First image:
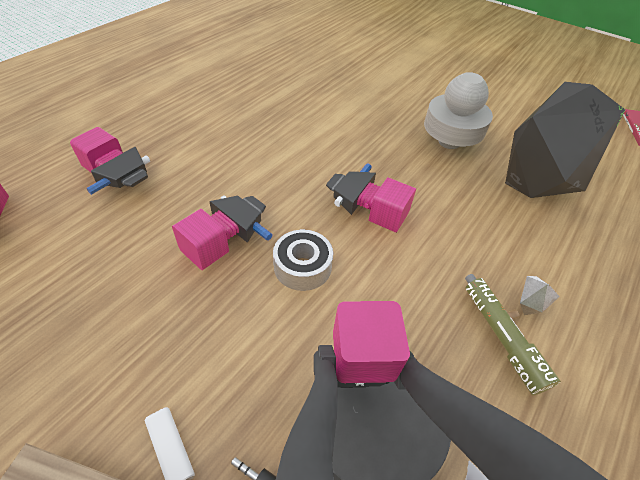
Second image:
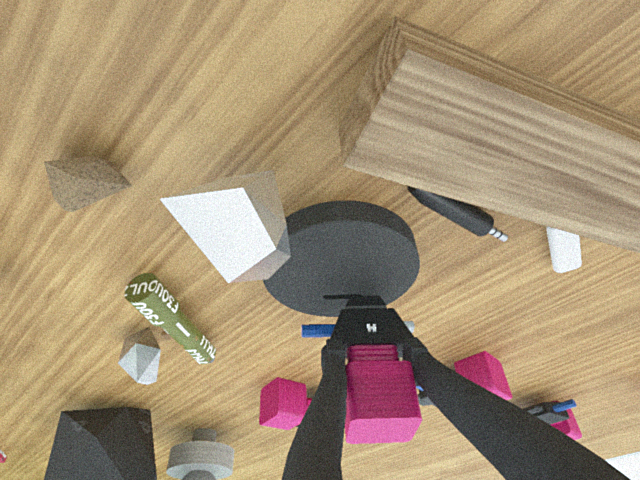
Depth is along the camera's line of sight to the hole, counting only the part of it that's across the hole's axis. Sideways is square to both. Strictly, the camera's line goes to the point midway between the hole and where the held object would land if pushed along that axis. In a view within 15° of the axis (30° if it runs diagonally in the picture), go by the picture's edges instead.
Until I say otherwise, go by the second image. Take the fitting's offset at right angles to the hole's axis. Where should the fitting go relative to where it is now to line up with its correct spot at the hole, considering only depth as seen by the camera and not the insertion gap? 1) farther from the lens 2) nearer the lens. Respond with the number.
1

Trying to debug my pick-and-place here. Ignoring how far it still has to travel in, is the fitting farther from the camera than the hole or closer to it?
Closer

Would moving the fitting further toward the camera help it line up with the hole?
No

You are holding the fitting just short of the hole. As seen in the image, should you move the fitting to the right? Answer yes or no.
No

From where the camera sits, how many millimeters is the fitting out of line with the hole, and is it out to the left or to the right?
9.7 mm, to the right

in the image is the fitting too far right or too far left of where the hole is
too far right
